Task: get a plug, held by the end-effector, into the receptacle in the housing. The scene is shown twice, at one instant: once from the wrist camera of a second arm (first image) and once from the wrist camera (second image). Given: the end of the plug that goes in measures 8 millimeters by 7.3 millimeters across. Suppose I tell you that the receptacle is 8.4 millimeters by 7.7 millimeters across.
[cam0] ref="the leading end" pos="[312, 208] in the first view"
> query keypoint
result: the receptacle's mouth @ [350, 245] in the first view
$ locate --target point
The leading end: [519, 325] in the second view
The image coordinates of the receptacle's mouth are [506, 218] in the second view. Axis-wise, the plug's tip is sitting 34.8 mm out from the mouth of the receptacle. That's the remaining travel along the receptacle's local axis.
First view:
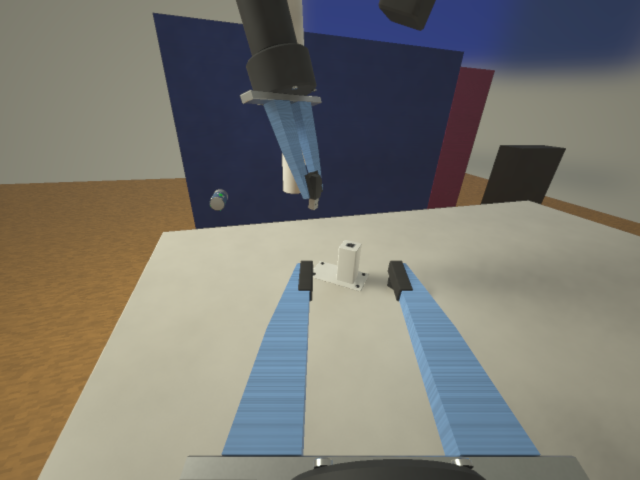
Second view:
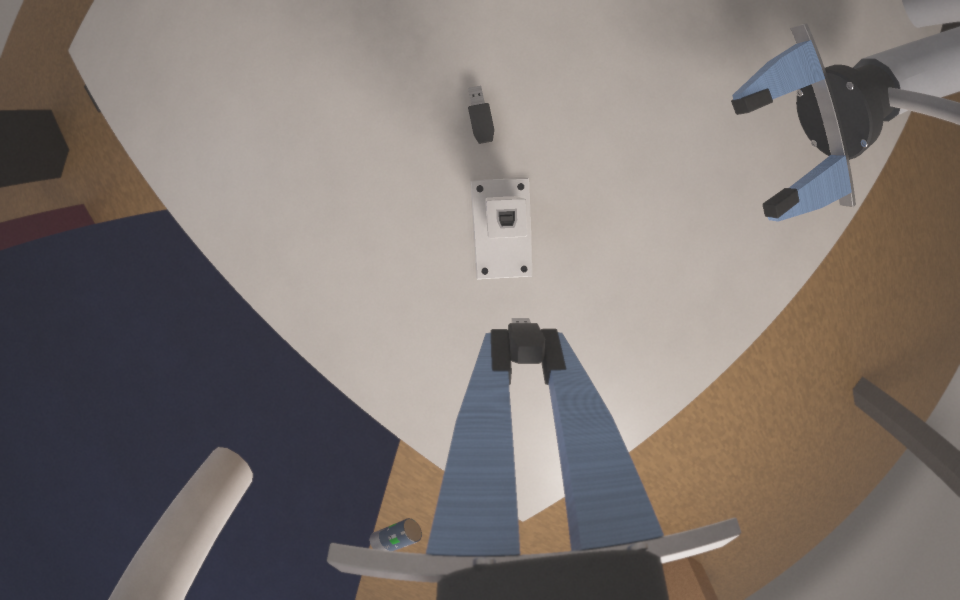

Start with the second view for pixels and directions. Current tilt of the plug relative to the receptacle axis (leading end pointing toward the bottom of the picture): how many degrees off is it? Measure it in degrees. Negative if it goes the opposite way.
4.2
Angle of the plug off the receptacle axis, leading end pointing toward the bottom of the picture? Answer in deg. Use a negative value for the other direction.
4.2
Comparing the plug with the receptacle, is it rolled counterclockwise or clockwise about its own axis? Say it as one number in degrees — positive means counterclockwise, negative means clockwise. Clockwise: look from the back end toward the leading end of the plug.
-3.4
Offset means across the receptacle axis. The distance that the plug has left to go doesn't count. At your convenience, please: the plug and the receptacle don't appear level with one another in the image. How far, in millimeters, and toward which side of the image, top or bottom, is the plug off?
Toward the bottom, 44.8 mm
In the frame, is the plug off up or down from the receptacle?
down
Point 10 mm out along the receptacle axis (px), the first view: [351, 236]
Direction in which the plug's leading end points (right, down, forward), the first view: [-0.10, 0.87, 0.49]
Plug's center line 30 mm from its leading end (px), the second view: [528, 349]
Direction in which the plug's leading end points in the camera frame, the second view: [0.00, -0.23, 0.97]
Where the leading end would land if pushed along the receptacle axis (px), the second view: [513, 301]
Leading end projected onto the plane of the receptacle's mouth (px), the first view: [312, 237]
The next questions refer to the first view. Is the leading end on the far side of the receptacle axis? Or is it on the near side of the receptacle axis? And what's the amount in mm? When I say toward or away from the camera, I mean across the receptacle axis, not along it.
Far side, 13.6 mm
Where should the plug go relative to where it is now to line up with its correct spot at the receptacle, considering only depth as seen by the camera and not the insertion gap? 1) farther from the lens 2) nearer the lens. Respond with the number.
2
